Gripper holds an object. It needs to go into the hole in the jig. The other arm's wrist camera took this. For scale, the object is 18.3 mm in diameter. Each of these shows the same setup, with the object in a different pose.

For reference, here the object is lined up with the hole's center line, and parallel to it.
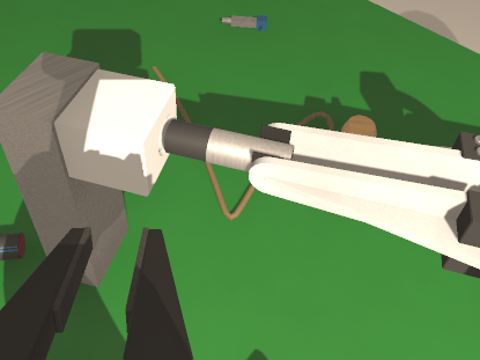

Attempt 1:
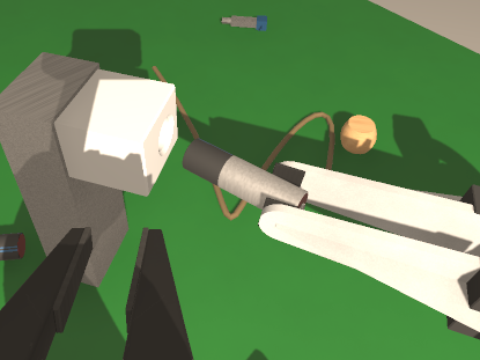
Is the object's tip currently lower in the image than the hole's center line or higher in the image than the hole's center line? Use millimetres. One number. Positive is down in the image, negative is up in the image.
6.6
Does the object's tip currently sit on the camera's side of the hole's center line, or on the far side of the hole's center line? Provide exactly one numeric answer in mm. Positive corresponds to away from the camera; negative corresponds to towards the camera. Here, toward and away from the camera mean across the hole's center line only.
8.1
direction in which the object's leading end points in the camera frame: [-0.83, -0.38, 0.40]
